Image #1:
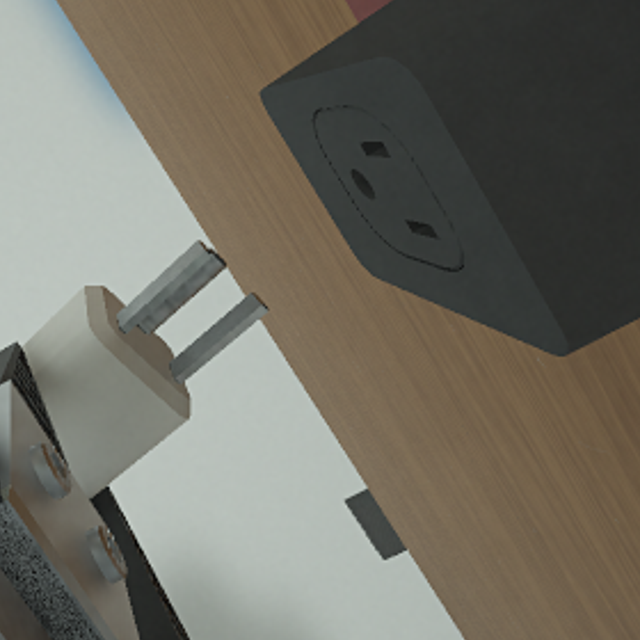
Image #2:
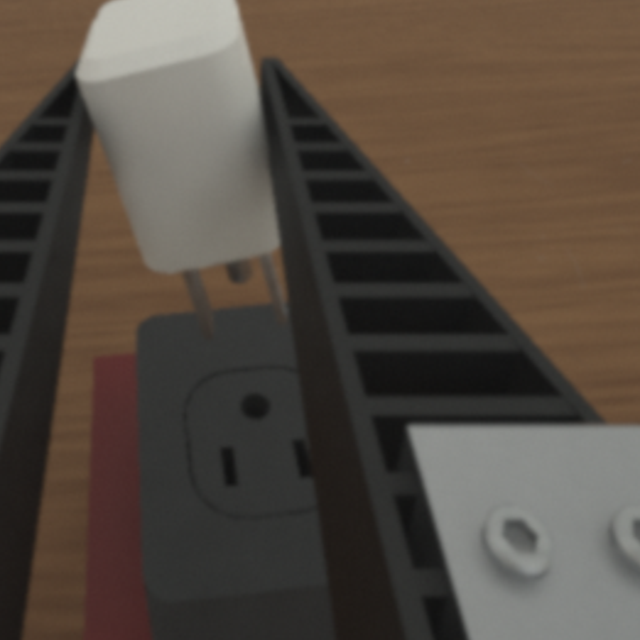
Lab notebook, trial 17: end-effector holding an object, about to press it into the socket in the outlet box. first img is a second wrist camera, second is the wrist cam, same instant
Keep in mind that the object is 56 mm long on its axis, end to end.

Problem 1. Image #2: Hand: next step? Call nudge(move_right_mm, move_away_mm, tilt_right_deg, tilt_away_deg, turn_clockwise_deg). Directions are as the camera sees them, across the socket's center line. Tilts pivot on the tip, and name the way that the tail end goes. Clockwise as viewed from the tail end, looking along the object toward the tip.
nudge(2.5, -10.9, 12, -2, -5)
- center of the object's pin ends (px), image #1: [226, 264]
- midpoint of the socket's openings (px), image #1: [380, 187]
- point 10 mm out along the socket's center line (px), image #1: [314, 227]
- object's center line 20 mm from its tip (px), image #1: [136, 344]
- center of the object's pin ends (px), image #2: [243, 299]
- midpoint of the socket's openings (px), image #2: [260, 434]
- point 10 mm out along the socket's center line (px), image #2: [260, 397]
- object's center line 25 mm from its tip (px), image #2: [208, 185]
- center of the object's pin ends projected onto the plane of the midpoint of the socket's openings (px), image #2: [245, 382]
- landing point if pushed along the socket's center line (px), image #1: [351, 187]

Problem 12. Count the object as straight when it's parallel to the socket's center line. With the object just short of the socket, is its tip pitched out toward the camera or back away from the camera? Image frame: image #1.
Out toward the camera
